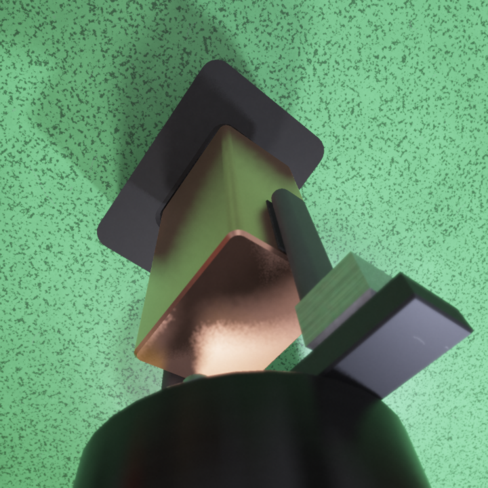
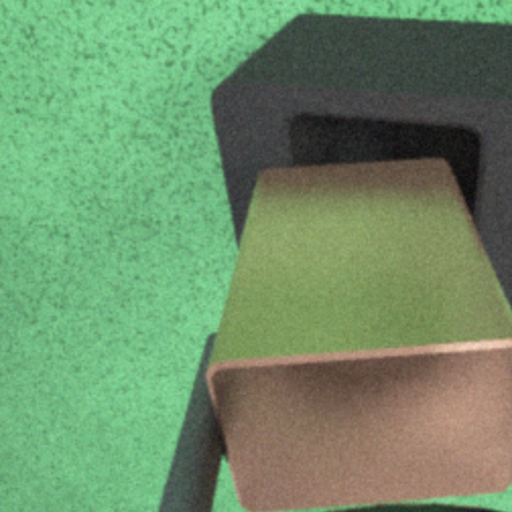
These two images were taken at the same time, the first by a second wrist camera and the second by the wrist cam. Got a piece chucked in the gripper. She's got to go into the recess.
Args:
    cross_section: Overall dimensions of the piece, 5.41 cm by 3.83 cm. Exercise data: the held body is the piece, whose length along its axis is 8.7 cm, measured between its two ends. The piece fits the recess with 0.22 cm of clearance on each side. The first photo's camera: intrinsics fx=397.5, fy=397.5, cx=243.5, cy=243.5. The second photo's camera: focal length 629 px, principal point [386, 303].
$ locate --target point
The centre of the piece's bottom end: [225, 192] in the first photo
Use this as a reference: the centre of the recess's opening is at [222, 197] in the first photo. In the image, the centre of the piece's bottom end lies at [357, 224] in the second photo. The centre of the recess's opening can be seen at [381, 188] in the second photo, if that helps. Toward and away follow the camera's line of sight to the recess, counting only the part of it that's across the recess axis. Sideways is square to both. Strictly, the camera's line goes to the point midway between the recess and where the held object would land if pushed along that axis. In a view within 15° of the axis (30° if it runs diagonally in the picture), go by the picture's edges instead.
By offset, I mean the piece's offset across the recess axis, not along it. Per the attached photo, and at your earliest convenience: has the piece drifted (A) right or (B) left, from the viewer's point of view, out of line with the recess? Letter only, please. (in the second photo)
B

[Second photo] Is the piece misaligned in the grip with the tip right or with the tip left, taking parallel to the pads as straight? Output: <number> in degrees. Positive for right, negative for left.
0

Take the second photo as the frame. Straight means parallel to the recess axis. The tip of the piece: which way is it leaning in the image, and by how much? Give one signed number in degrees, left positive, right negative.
12°

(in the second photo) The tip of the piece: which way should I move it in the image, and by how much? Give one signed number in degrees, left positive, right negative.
-12°

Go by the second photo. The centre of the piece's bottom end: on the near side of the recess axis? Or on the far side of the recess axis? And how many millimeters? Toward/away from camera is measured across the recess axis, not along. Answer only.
5 mm to the far side

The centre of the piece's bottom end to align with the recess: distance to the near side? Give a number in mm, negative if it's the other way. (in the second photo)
5

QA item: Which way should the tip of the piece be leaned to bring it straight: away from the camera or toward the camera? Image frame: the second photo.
The tip should be leaned 12° toward the camera.

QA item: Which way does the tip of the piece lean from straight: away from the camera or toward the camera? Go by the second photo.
The tip leans 12° away from the camera.

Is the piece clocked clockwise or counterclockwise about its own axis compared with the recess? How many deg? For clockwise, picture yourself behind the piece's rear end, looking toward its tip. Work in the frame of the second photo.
2° counterclockwise

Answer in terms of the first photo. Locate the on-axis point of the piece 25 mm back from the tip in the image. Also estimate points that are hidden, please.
[227, 218]

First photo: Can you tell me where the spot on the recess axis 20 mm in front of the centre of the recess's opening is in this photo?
[227, 204]

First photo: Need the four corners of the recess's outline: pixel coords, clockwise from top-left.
[221, 123], [289, 174], [223, 264], [155, 220]

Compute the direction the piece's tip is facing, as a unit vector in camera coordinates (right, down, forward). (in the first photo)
[-0.07, -0.55, 0.83]

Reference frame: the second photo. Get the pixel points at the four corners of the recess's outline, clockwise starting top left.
[284, 115], [482, 131], [470, 255], [298, 236]

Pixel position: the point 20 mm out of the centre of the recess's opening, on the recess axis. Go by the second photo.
[367, 222]

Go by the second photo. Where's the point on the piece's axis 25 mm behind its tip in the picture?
[360, 266]

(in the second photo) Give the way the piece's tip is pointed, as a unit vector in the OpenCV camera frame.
[-0.07, -0.55, 0.83]

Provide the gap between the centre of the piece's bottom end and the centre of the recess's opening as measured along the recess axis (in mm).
16

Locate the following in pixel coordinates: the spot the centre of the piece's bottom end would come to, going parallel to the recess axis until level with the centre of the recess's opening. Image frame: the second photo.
[369, 197]

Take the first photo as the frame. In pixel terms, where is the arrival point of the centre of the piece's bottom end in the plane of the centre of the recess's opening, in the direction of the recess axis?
[221, 187]
